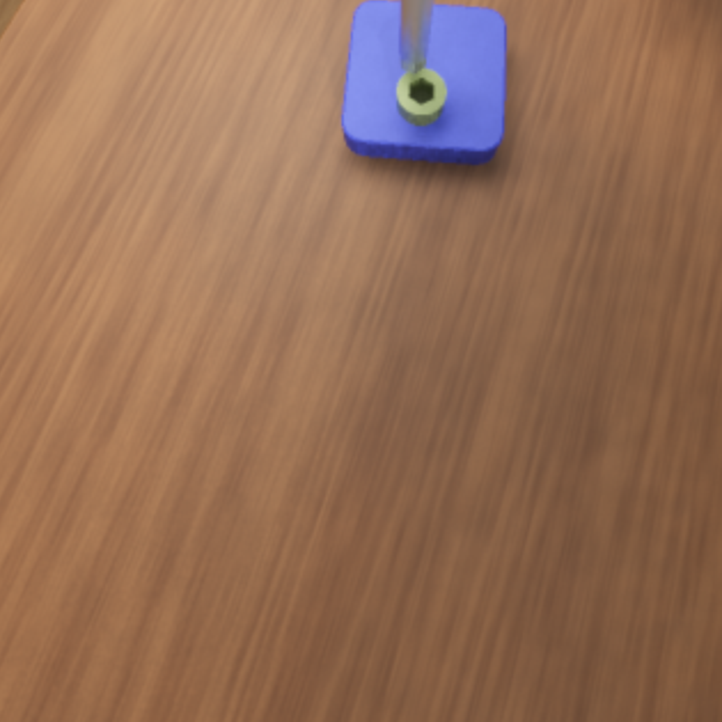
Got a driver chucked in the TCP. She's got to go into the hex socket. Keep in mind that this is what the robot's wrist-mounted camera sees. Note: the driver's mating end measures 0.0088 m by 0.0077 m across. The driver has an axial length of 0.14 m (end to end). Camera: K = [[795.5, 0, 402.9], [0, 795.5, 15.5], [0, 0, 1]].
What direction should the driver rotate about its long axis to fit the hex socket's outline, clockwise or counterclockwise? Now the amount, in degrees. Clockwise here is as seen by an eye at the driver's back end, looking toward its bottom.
10° clockwise
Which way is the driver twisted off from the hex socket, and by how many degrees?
Counterclockwise, 10°
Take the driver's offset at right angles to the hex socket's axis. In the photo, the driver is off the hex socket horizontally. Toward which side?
The left side
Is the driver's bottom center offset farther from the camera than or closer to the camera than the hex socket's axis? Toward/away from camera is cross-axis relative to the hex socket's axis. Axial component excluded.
Farther
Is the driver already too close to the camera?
No
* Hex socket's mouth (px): (421, 91)
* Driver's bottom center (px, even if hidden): (412, 61)
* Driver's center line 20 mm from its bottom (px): (414, 37)
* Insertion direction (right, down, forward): [-0.02, 0.42, 0.91]
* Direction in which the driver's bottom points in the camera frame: [-0.02, 0.41, 0.91]
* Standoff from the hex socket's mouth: 8 mm
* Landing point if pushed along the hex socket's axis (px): (411, 70)
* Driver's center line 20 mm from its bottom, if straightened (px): (414, 36)
